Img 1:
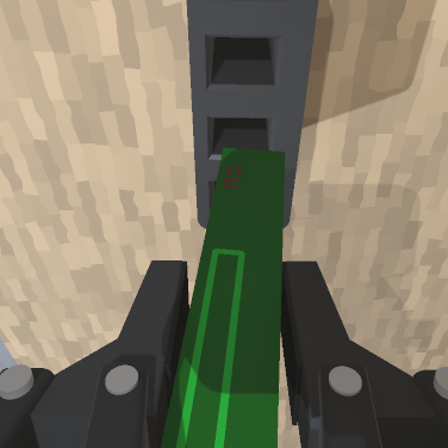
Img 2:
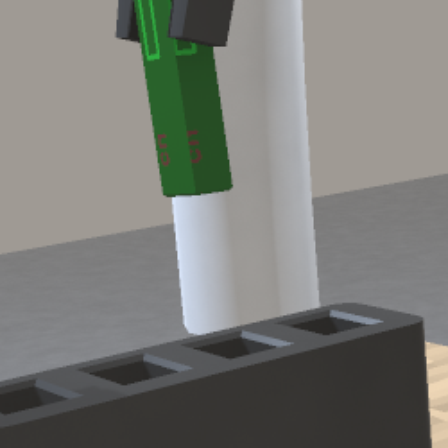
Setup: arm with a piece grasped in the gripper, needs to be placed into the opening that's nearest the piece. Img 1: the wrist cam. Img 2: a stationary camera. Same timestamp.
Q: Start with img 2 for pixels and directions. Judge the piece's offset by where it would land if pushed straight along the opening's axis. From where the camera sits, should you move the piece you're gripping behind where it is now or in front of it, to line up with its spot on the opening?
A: Behind
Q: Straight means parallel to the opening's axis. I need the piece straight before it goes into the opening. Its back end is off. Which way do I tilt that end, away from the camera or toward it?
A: Toward the camera.
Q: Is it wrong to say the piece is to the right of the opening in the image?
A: Yes
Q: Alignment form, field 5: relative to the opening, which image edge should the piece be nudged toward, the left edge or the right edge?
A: Right edge
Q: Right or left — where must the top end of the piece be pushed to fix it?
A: It must be pushed to the right.
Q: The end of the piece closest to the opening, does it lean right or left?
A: It leans right.
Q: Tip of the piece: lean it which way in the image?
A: Left
